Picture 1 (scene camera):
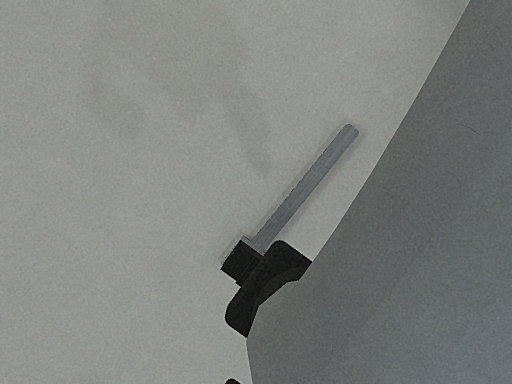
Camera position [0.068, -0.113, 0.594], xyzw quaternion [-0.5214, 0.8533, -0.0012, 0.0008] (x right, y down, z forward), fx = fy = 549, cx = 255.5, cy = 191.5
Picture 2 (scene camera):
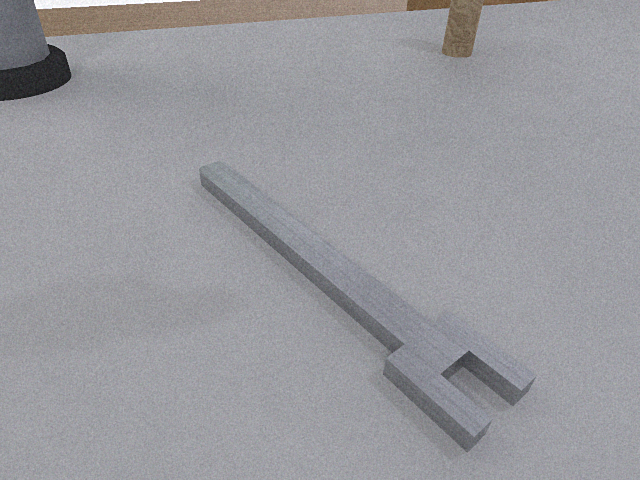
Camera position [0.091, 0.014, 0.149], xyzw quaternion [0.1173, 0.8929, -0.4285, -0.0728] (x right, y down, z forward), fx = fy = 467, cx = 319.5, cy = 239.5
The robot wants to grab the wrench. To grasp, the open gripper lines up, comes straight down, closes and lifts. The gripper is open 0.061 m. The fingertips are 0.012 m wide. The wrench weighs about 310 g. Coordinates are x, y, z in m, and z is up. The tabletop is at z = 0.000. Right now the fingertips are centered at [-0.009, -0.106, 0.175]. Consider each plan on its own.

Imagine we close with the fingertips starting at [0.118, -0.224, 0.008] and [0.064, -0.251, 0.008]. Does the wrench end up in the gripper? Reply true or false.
false

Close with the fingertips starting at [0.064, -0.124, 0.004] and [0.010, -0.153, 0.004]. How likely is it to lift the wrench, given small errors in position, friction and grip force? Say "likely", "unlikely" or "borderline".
likely

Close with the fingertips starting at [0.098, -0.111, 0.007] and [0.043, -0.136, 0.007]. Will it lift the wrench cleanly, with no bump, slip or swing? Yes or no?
No

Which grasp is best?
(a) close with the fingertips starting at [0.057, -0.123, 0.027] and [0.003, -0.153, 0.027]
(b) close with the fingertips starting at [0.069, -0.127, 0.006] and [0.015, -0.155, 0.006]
(b)

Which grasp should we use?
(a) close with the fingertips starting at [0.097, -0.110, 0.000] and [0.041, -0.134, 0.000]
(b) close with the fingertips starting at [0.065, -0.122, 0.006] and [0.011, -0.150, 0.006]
(b)

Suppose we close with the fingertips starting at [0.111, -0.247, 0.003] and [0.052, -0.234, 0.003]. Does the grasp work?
No.

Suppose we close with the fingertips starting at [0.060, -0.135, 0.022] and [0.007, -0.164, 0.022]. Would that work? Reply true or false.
false
